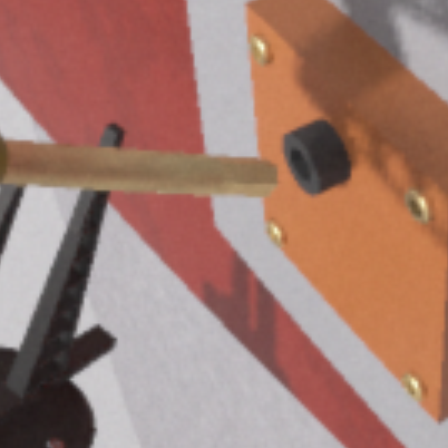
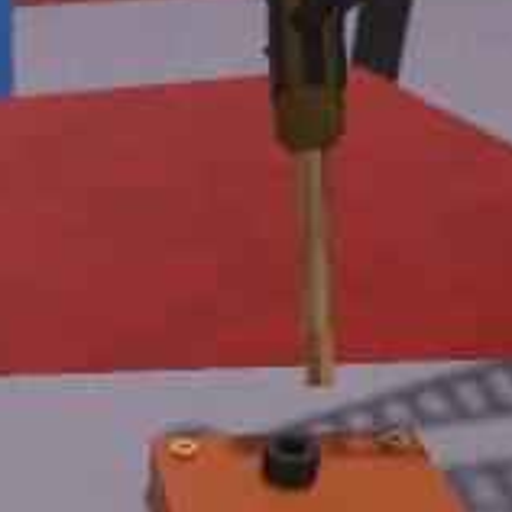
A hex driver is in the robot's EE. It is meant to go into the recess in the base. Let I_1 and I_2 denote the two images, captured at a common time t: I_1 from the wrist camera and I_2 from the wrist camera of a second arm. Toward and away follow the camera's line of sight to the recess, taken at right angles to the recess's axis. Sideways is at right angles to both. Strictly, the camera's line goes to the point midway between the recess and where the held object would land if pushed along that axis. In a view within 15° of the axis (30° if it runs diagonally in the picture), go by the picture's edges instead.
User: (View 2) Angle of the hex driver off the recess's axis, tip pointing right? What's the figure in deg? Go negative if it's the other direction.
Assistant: 12

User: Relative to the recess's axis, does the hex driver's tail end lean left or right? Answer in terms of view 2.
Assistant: Left

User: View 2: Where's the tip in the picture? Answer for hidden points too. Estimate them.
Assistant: (320,386)

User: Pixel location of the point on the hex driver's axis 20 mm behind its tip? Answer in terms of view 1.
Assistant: (148,171)

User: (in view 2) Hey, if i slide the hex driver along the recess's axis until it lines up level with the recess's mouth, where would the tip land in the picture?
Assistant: (313,425)

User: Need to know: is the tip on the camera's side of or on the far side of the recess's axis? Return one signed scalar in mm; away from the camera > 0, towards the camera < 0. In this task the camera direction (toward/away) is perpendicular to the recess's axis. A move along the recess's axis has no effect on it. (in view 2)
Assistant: 8.6

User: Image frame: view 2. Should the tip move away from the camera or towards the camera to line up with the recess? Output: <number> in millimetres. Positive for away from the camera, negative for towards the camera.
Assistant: -8.6

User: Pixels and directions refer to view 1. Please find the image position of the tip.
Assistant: (268,177)

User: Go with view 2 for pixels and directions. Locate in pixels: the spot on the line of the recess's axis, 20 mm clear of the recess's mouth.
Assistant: (308,350)

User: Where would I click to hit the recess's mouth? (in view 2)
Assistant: (292,446)

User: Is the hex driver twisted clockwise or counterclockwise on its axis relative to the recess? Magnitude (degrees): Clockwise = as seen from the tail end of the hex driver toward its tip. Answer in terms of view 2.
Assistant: Hard to tell from this view: probably between 49° clockwise and 7° clockwise. I'd look again from closer, or from another side.

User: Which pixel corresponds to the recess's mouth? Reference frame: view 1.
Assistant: (300,165)

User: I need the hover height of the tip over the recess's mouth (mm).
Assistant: 8.7

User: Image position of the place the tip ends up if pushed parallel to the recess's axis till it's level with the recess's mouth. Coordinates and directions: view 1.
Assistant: (320,153)

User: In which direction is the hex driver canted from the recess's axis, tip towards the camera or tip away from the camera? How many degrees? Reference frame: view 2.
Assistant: 29° towards

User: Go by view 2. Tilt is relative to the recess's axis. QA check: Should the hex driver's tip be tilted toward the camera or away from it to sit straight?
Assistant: The tip should be tilted 29° away from the camera.

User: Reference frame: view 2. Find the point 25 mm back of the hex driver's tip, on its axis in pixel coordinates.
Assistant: (314,248)

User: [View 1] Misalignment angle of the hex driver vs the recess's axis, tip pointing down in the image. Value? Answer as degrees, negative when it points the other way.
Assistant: 22

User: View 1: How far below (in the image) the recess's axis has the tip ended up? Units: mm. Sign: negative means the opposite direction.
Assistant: -0.3

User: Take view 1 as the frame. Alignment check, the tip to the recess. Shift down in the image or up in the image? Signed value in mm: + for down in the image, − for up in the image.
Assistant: 0.3
